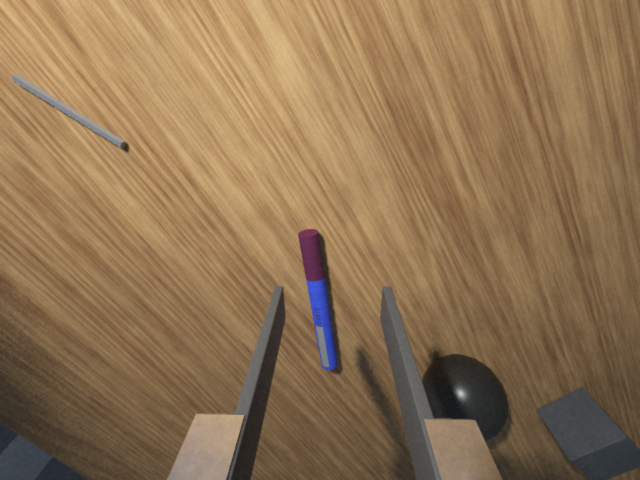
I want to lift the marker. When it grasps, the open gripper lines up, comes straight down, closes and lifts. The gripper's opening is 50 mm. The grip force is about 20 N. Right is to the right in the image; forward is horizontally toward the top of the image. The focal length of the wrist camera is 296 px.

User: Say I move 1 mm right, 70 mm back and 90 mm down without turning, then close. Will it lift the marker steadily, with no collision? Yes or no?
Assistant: Yes

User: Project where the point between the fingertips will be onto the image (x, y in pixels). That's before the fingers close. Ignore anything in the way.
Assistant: [332, 305]
